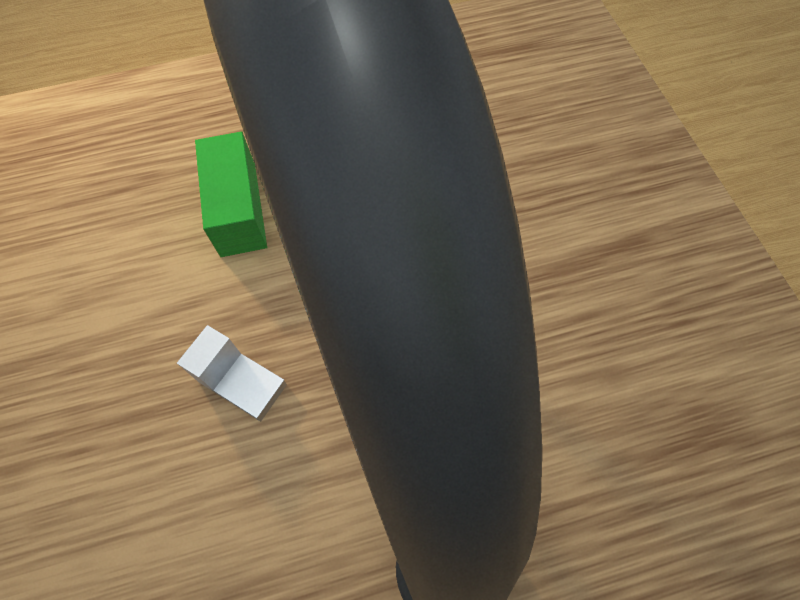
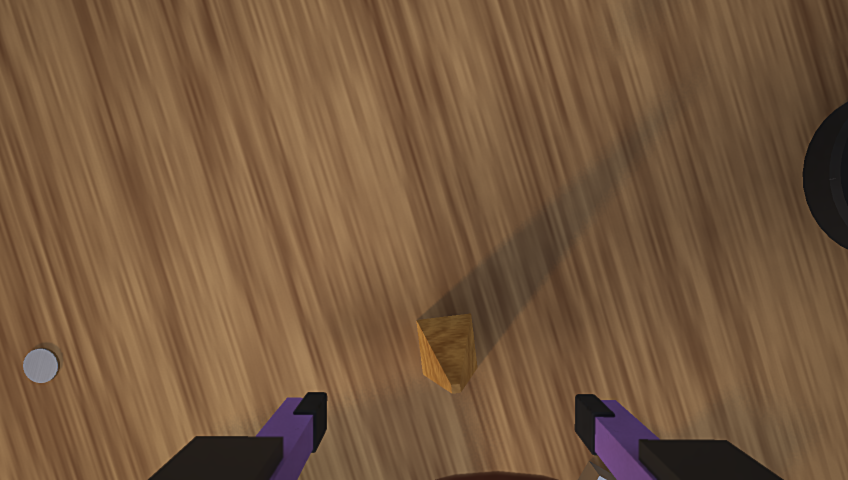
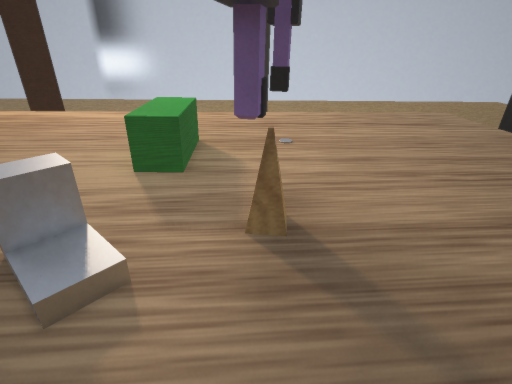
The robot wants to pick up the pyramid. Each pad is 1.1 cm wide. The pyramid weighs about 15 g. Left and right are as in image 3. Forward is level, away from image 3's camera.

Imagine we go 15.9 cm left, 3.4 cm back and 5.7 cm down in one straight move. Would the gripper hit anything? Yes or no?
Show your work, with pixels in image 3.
Path of the gripper's tip: (268, 100) to (4, 200)
Height above the table: 9.0 cm to 3.3 cm
Nothing is in the way.
Answer: No
